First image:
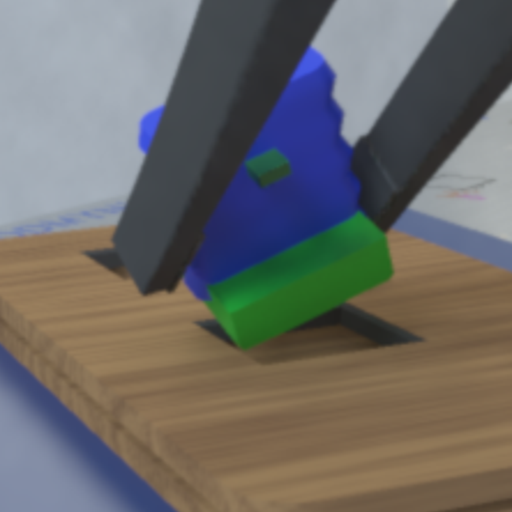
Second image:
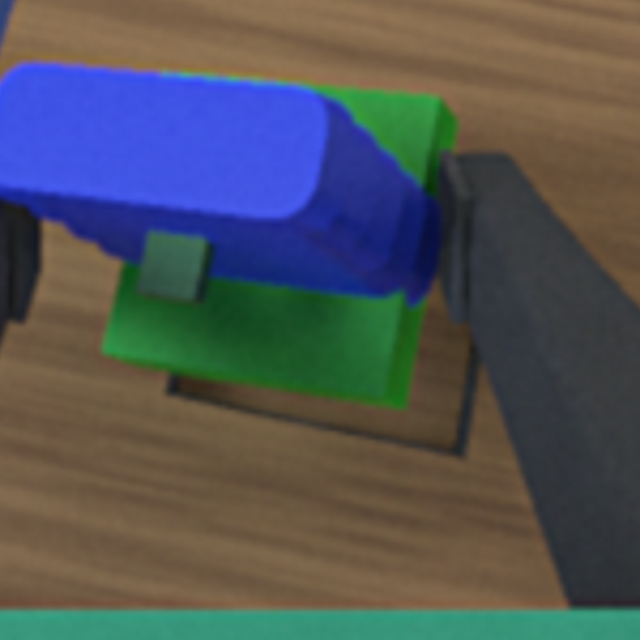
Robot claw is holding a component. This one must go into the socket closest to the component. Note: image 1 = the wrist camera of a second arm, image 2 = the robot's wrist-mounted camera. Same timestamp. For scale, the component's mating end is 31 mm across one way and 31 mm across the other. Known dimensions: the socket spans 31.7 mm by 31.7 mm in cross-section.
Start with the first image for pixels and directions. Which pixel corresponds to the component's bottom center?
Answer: (282, 277)
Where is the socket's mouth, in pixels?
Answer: (305, 330)
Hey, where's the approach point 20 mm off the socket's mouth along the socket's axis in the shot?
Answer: (306, 228)
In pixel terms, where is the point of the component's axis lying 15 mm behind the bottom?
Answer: (264, 212)
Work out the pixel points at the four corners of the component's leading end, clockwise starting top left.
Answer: (183, 276), (317, 210), (390, 279), (244, 351)
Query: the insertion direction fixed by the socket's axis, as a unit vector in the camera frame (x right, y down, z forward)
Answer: [0.05, 0.92, 0.38]
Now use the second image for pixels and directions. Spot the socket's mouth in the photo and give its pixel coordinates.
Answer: (341, 289)
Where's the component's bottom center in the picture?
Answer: (298, 249)
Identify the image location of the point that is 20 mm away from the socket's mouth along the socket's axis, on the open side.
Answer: (361, 210)
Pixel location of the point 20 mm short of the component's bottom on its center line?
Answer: (231, 199)
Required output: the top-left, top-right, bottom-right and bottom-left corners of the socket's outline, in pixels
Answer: (233, 142), (498, 197), (458, 449), (174, 388)
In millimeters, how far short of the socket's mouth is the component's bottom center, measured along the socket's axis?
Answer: 11.5 mm
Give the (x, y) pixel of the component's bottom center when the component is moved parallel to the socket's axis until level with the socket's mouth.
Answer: (290, 292)
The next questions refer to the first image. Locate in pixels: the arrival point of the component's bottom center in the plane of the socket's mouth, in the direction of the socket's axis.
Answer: (282, 336)
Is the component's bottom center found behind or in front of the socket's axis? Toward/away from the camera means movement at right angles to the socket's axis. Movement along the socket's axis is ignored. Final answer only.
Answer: In front
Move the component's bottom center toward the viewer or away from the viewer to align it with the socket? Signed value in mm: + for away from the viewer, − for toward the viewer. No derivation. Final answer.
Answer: 4.0
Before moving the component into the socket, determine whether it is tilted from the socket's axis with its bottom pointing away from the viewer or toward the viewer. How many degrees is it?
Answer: 23 deg away
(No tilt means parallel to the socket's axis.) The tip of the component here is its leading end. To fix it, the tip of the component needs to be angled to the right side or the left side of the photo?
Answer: It needs to be angled to the left side.
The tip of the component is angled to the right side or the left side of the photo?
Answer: It is angled to the right side.
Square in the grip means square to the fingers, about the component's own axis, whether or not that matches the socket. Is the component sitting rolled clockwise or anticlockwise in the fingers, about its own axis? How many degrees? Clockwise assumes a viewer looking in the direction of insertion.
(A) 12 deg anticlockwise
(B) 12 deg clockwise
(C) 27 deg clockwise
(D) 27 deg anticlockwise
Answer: B
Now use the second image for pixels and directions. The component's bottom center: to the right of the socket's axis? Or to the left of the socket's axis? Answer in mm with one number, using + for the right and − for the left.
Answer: -5.6
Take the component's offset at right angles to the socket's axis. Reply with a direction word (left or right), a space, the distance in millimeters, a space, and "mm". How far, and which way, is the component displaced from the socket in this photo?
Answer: left 5.6 mm
